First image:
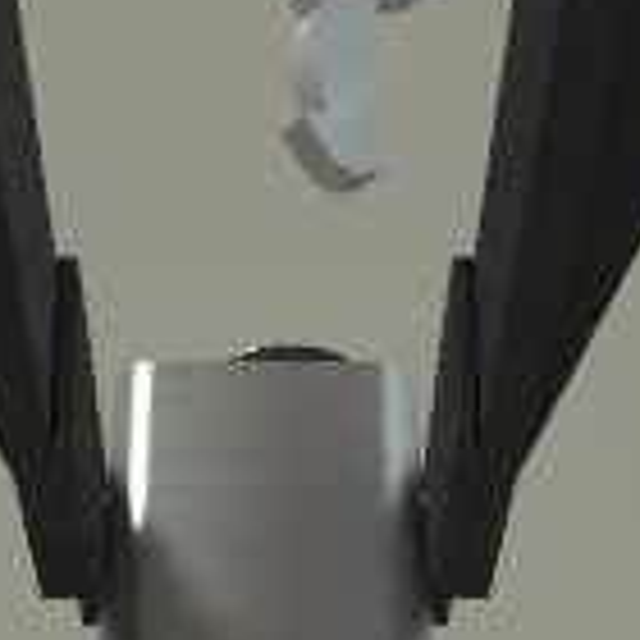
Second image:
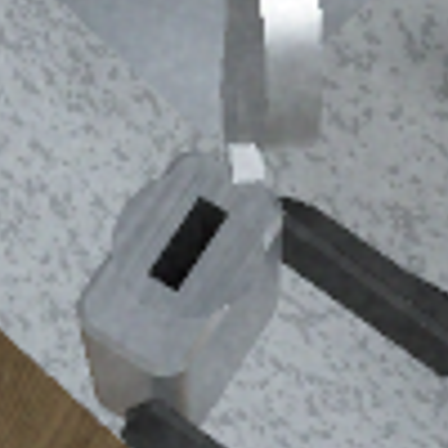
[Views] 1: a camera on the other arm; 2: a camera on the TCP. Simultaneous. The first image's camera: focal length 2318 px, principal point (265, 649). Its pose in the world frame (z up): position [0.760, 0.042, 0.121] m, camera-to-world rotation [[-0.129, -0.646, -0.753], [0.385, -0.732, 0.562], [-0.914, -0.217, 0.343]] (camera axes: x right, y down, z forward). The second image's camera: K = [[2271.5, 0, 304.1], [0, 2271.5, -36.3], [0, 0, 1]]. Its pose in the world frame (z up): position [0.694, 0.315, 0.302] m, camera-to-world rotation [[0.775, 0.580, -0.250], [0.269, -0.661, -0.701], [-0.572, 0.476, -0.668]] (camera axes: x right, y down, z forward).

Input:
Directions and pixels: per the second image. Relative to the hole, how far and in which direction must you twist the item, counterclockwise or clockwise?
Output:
Twist it 40.5° clockwise.
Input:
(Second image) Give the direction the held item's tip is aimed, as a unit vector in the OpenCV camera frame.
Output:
[-0.07, 0.40, 0.91]
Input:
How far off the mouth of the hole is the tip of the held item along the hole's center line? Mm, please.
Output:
22.8 mm
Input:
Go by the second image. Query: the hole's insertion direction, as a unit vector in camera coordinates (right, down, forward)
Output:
[-0.03, 0.42, 0.91]
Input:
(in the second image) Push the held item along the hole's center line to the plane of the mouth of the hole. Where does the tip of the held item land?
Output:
(240, 231)
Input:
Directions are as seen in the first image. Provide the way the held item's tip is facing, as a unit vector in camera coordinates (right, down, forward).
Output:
[0.00, 0.79, -0.62]
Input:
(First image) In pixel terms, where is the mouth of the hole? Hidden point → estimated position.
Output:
(287, 421)
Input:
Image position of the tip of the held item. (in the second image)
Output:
(240, 146)
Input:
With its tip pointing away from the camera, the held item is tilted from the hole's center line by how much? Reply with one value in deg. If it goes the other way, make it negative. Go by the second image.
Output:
1.5
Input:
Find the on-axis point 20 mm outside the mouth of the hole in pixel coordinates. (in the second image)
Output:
(183, 170)
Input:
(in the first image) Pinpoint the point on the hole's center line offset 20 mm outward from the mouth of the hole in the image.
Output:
(286, 238)
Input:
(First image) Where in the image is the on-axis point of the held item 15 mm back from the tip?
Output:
(330, 52)
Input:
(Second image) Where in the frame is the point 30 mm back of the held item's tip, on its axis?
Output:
(257, 10)
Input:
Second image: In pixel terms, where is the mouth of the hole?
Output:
(188, 243)
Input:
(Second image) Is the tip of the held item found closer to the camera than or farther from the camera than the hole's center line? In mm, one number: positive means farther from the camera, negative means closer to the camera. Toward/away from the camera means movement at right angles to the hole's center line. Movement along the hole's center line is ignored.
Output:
0.9
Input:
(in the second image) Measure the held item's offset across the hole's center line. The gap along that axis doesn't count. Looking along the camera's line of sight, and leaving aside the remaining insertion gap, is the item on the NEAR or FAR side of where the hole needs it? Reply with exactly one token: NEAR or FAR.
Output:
FAR
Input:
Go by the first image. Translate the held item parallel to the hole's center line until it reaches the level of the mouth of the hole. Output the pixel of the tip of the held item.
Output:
(339, 384)
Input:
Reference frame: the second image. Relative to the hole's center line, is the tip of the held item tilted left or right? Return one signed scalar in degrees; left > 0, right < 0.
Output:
2.2
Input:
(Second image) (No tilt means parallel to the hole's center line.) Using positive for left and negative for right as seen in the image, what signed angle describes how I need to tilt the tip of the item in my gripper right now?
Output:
-2.2°
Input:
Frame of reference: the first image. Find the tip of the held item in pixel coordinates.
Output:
(333, 177)
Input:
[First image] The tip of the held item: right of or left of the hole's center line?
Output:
Right
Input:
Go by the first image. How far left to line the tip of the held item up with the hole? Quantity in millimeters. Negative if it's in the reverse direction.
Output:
3.7
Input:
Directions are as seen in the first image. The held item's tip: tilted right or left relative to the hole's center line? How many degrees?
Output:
Left, 0.1°
